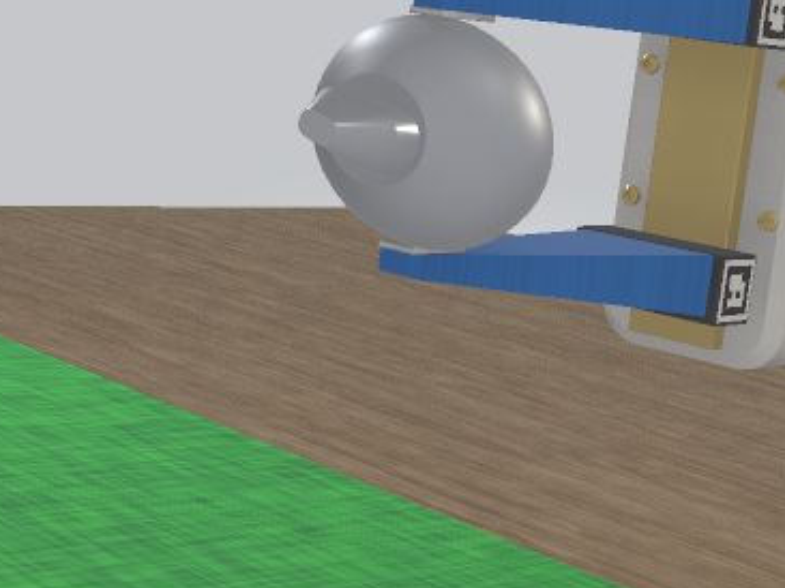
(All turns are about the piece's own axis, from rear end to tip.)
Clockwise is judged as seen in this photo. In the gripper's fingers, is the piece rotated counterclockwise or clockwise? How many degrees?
Clockwise, 15°
